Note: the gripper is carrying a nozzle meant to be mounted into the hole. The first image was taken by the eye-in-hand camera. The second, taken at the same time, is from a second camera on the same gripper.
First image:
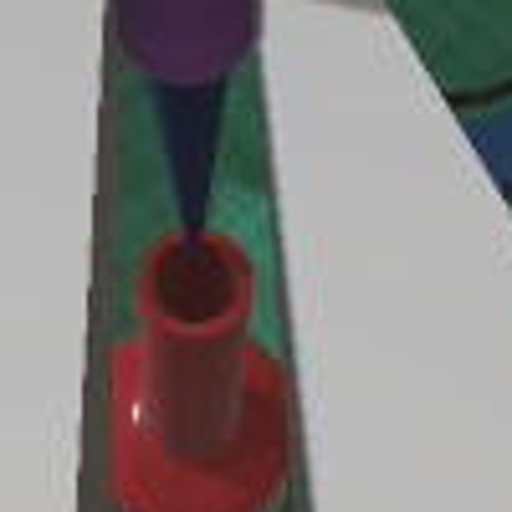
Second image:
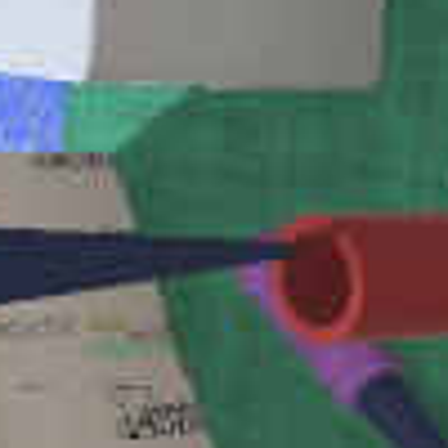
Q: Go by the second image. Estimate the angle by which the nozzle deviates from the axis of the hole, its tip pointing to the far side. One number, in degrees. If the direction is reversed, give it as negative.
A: -1

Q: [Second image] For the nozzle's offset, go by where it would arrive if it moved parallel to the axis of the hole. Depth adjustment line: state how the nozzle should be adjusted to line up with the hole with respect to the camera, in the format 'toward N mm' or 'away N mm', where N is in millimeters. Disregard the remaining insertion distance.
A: toward 2.9 mm

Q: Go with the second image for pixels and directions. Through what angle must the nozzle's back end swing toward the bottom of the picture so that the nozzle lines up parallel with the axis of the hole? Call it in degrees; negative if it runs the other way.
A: -1
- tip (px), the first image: (193, 242)
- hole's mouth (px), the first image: (194, 279)
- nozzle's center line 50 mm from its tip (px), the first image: (186, 37)
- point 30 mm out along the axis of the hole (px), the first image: (197, 173)
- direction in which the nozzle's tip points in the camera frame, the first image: [0.01, 0.57, 0.82]
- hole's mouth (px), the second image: (315, 278)
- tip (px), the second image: (286, 250)
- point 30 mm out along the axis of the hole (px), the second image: (103, 288)
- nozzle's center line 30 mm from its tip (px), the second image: (72, 261)
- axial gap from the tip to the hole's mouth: 1.4 mm
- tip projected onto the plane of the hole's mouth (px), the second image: (295, 250)
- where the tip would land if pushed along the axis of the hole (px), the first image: (193, 247)

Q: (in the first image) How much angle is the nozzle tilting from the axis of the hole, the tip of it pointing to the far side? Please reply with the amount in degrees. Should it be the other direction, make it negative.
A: 0
